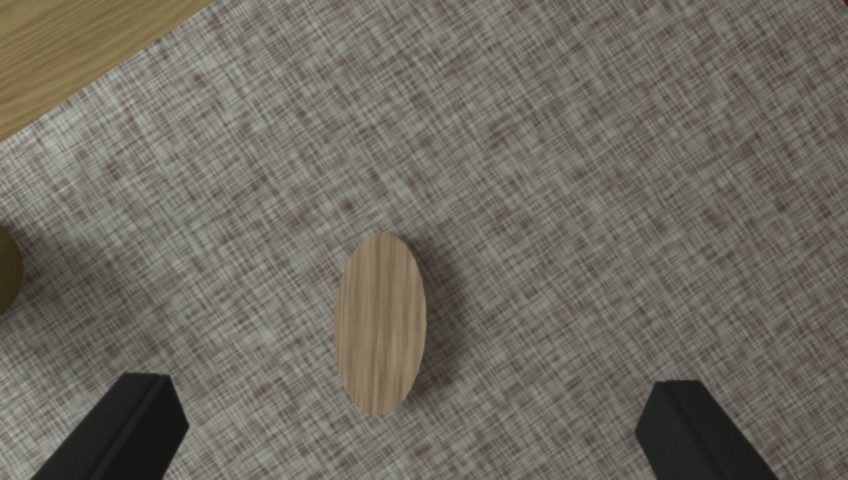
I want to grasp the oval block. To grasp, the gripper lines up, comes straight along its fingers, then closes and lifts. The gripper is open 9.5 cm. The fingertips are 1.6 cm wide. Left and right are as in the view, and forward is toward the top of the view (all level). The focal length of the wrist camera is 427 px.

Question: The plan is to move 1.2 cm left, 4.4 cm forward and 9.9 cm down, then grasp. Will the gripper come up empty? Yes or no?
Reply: Yes

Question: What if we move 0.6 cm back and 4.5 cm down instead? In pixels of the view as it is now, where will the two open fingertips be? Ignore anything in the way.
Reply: [262, 365] and [566, 369]
